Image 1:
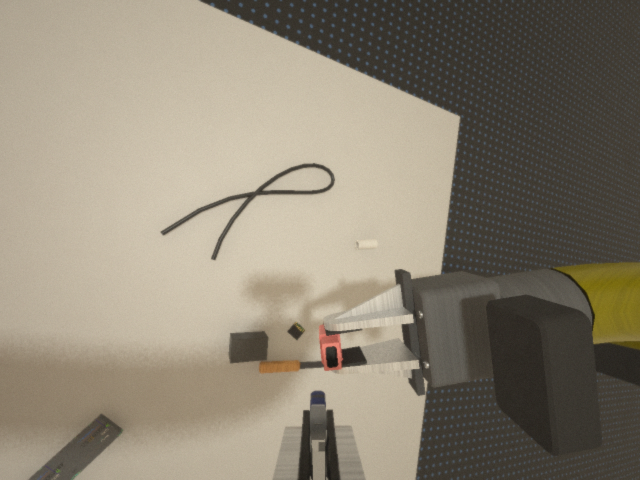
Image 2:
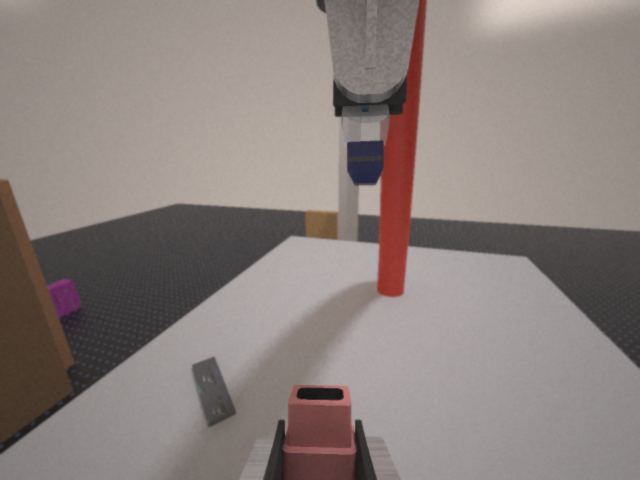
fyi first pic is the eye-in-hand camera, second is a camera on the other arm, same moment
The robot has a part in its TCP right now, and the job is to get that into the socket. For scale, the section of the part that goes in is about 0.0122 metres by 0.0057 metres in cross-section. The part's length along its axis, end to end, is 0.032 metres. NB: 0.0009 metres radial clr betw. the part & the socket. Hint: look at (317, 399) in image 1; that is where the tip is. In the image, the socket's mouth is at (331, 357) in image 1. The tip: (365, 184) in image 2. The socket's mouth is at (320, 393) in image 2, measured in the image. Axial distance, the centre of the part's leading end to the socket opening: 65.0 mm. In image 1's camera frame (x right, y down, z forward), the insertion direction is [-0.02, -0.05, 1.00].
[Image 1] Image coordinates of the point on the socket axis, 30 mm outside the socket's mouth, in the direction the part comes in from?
(335, 383)
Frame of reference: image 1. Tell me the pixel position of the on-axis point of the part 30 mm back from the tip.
(318, 462)
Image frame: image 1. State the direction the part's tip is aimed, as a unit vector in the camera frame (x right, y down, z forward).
[-0.02, -0.05, 1.00]
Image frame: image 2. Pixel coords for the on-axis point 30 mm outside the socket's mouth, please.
(320, 292)
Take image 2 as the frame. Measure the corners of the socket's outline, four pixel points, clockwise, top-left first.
(298, 387), (343, 388), (344, 400), (295, 399)
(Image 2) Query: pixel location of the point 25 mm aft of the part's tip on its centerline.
(364, 111)
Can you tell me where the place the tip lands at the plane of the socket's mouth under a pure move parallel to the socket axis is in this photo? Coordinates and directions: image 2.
(366, 382)
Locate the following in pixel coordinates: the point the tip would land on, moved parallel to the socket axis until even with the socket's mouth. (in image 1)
(317, 335)
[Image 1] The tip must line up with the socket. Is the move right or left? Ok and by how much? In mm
right, 8 mm
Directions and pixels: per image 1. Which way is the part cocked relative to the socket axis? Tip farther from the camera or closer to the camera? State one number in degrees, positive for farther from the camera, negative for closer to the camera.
0.0
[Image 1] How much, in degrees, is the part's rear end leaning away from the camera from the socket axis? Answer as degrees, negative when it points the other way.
0.0
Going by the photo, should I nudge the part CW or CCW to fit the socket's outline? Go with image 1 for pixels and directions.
Nudge it 5.4° CCW.
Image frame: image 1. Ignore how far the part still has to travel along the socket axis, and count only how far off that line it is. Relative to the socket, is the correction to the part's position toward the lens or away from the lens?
Away from the lens
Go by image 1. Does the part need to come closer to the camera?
No.
